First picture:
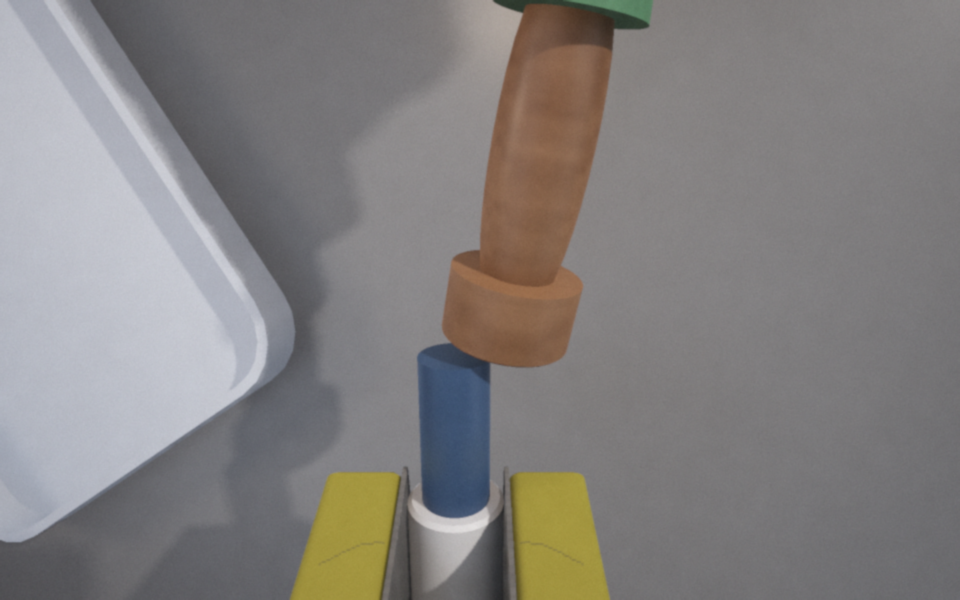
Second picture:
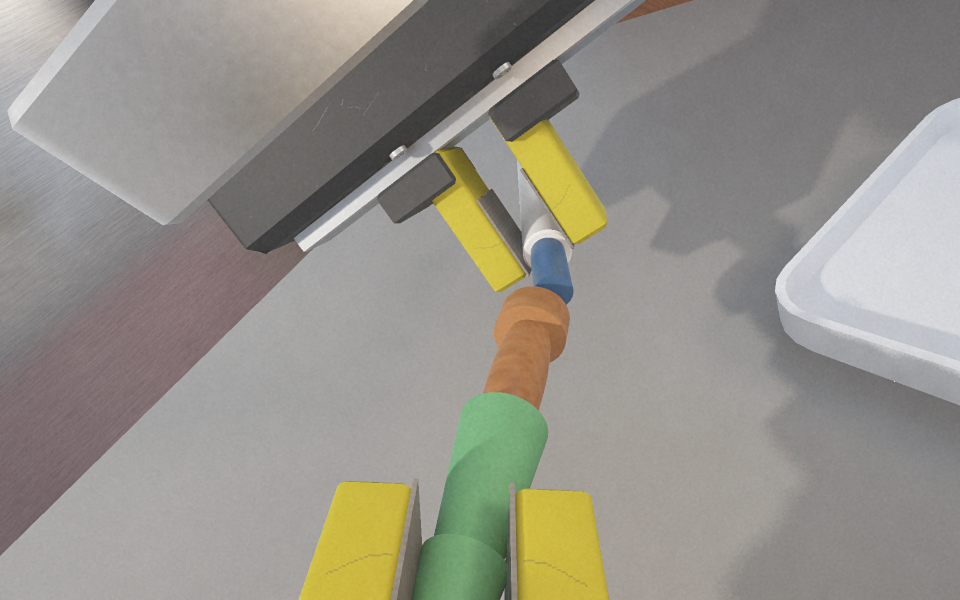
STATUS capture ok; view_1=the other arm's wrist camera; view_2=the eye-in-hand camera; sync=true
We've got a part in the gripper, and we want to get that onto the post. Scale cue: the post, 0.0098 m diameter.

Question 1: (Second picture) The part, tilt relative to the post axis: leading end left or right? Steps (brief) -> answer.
Leading end at (535, 315)
50 mm back along its center line: (490, 472)
If it were straight, that would be at (549, 478)
The difference has a component of 58.4 px left
At about 5.87 px/mm, that's 58.4 / 5.87 = 9.9 mm
Its back end leans asin(9.9 / 50) = 11° that way, so its leading end points right
Final answer: right

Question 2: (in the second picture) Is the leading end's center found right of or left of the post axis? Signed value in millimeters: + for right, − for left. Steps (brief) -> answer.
Leading end at (535, 315), post at (553, 292)
Gap along the axis ≈ 2.2 mm
Pushed straight on, it lands at (534, 310)
Its miss has a component of 20.7 px left
Scale that way ≈ 4.04 px/mm
Offset = 20.7 / 4.04 = 5.1 mm
Final answer: -5.1

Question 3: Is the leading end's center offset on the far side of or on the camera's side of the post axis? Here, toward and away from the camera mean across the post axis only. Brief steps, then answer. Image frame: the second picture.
The second picture: leading end at (535, 315), post at (553, 292)
The first picture: leading end at (504, 335), post at (454, 355)
Let g be the gap along the axis, d the offset away from the second picture's camera, and s the offset to the right in the second picture
s ≈ -5.1 mm
In the second picture it looks 5.0 mm out along the axis: 0.52 g + 0.85 d + 0.03 s = 5.0
In the first picture it looks 2.6 mm out along the axis: 0.93 g + 0.32 d + 0.19 s = 2.6
Solving: g = 2.2 mm, d = 4.7 mm
Final answer: far side
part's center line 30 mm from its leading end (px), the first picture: (551, 101)
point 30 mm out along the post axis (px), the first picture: (450, 117)
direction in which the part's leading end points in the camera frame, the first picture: [-0.16, 0.91, 0.38]
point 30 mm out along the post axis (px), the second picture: (565, 370)
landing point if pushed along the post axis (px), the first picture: (504, 350)

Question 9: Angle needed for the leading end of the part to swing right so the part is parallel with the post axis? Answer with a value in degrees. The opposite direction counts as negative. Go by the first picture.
+9

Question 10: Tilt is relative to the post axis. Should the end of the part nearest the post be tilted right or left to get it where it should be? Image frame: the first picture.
right
